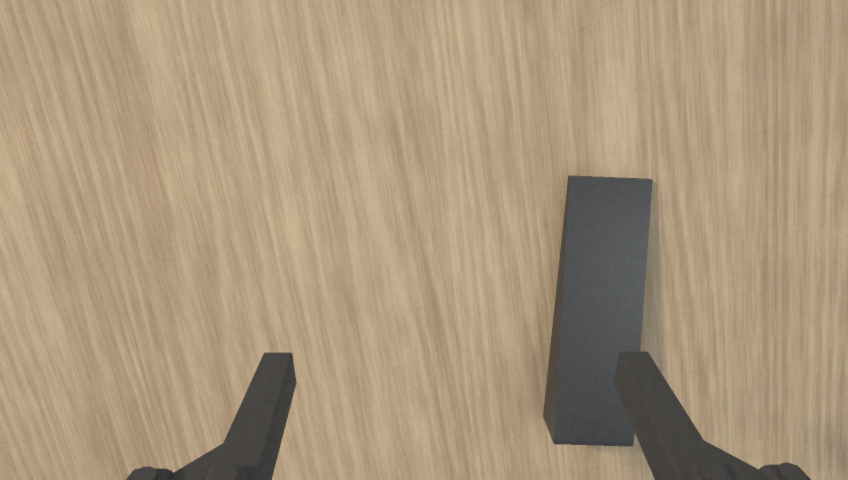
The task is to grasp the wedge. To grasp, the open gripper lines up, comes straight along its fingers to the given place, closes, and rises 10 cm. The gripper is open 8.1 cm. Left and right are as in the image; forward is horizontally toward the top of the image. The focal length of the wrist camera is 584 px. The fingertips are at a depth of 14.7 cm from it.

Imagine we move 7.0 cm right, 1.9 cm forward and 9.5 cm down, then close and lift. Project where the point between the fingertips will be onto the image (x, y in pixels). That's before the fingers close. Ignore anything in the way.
(614, 214)

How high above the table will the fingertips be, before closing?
2.3 cm

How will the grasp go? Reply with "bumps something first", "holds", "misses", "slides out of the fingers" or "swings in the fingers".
misses

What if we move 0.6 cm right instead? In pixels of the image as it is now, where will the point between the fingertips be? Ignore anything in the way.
(479, 368)

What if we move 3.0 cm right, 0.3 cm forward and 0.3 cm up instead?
(578, 362)
